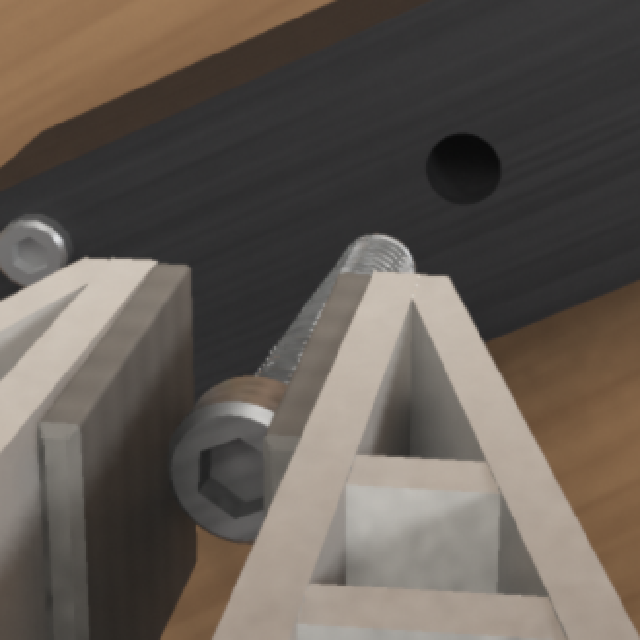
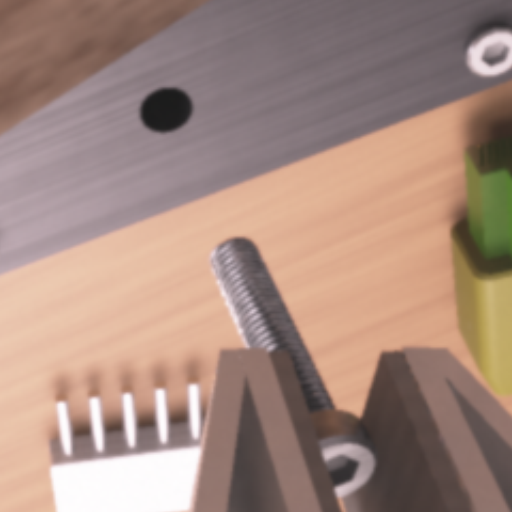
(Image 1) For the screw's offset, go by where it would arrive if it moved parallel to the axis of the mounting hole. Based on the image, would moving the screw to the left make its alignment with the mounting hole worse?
Yes
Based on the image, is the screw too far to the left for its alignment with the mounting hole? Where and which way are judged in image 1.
Yes
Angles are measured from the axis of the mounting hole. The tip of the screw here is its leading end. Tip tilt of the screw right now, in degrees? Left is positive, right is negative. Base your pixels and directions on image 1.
-6°
